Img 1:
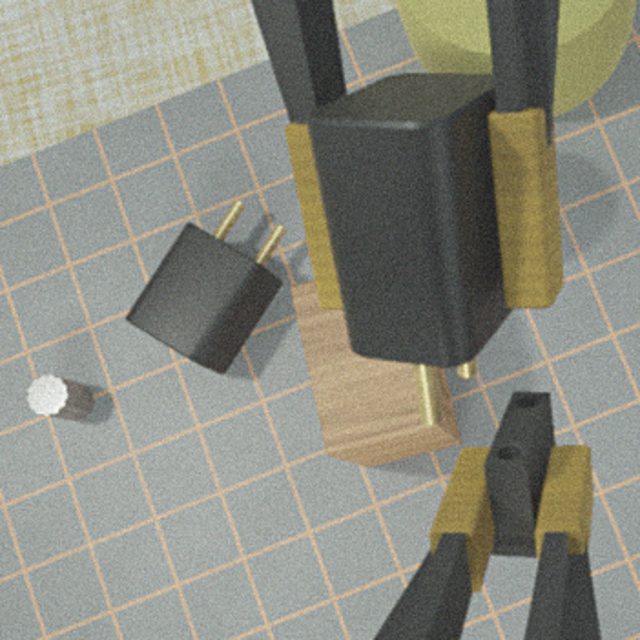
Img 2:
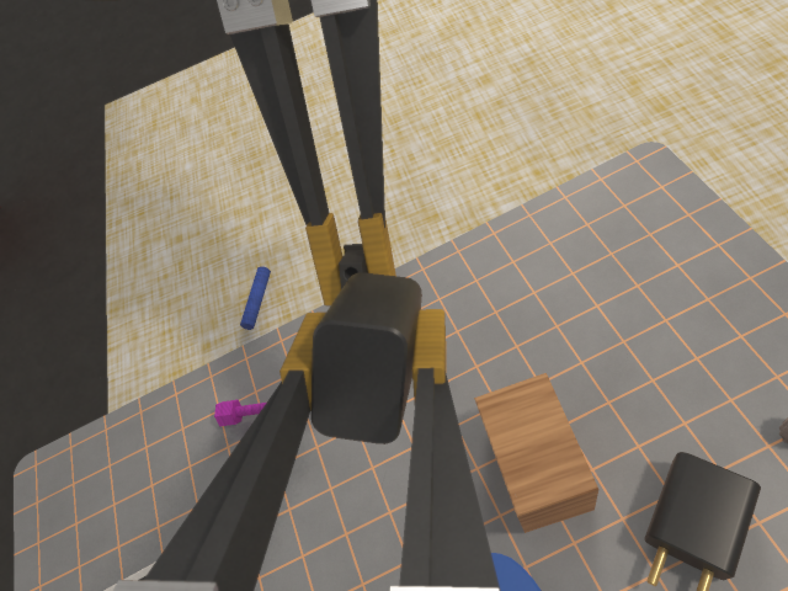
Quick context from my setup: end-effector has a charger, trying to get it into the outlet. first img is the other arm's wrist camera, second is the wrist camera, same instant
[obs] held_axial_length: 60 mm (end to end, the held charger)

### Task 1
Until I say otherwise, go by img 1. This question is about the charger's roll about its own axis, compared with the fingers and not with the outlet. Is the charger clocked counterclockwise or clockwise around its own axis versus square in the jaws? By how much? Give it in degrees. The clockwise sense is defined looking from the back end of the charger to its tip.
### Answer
clockwise, 7.8°

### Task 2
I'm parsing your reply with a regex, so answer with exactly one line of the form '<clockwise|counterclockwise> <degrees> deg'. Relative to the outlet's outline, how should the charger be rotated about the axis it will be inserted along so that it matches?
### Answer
counterclockwise 7.8 deg

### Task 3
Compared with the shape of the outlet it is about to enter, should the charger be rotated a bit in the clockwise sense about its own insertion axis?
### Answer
No

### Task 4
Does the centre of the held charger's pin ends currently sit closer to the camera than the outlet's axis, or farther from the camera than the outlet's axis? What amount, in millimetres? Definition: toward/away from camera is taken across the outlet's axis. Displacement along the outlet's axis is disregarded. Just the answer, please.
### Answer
farther, 5.7 mm

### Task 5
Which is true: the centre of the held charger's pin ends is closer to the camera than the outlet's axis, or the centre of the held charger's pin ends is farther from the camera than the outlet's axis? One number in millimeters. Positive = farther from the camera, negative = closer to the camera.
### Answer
5.7

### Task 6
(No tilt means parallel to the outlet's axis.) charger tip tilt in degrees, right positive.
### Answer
-2.7

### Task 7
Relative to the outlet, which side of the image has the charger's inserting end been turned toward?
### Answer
Left

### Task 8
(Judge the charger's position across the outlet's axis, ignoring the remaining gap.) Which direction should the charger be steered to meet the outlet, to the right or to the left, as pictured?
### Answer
It should be steered to the right.

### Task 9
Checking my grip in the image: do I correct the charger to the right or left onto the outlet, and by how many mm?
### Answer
Right, 12.9 mm
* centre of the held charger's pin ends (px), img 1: x=451, y=396
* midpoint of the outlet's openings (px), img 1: x=518, y=424
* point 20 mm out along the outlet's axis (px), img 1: x=507, y=339
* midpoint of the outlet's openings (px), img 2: x=353, y=298
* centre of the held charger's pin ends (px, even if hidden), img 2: x=389, y=306
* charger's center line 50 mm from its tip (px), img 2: x=363, y=369
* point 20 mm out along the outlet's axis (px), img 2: x=344, y=318
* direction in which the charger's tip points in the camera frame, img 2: [0.14, -0.34, 0.93]
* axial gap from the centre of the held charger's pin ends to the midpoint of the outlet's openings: 5.8 mm
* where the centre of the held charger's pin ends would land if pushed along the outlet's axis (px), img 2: x=390, y=300
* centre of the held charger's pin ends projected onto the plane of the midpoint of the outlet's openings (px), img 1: x=455, y=420
